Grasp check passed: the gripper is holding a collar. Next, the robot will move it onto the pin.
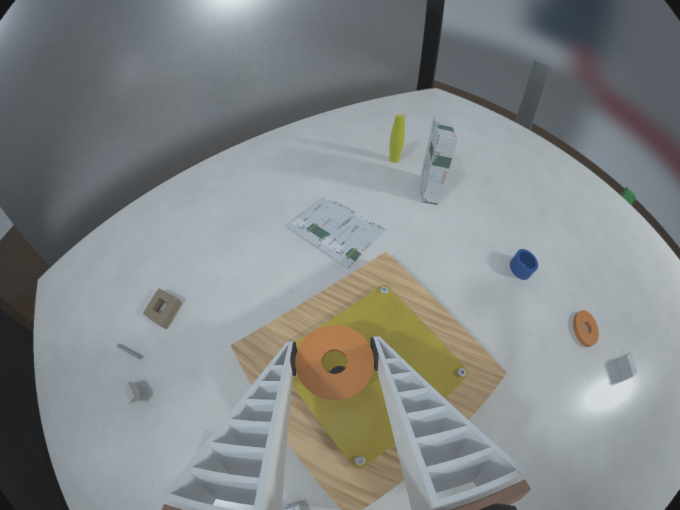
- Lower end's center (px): [334, 363]
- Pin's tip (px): [339, 375]
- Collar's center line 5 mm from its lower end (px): [334, 361]
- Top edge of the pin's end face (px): [339, 365]
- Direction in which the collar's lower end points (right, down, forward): [0.00, 0.57, 0.82]

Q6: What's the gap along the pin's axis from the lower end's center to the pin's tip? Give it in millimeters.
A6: Can't tell exactly when looking along the axis: roughly 0 to 18 mm. A side view would settle it.
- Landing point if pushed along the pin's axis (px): [334, 366]

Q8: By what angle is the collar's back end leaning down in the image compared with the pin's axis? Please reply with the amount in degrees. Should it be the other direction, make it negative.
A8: 3.3

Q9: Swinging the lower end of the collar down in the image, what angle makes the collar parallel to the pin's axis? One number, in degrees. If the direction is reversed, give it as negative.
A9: 3.3

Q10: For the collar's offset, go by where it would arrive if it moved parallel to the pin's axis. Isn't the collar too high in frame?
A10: Yes

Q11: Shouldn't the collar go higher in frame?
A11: No
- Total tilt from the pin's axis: 3.3 degrees
